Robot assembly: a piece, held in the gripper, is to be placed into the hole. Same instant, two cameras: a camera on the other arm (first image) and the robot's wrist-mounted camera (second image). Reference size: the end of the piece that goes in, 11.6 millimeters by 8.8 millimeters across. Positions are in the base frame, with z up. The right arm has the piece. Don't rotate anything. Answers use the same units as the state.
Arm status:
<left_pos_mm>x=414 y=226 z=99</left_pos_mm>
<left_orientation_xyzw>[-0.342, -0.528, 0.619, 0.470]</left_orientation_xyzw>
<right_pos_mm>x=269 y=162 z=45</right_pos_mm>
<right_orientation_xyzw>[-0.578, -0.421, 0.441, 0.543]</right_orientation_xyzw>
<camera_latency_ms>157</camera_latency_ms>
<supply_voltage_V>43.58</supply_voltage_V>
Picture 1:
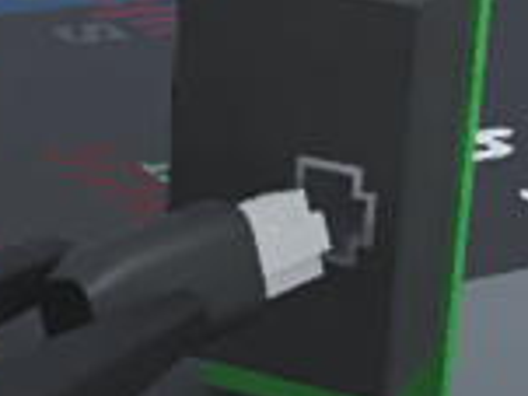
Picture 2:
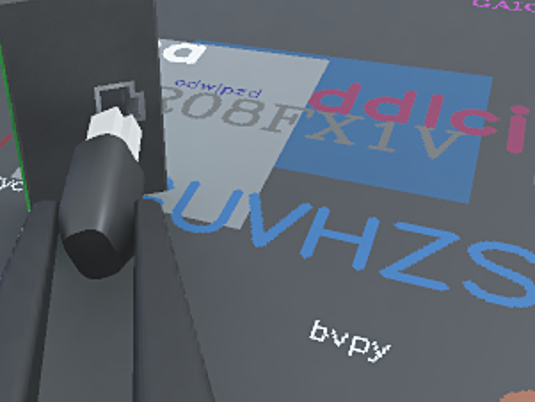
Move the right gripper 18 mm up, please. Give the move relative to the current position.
x=0 y=0 z=18
